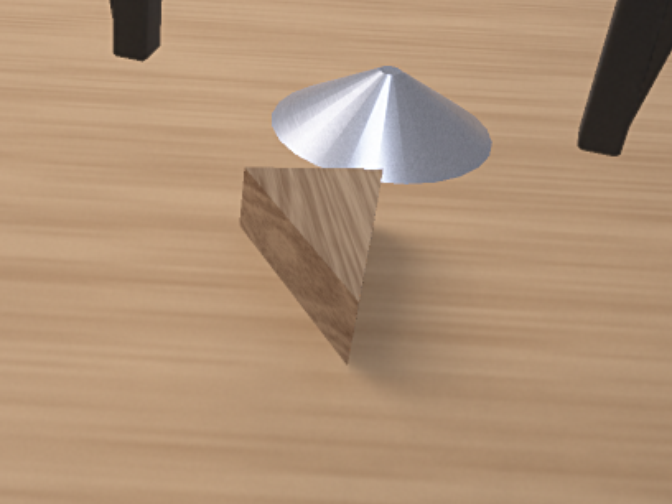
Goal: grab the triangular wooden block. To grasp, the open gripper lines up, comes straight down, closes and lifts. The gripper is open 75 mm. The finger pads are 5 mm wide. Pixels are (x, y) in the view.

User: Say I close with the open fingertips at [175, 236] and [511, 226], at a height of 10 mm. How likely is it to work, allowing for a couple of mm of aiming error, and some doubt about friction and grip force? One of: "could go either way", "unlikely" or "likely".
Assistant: likely
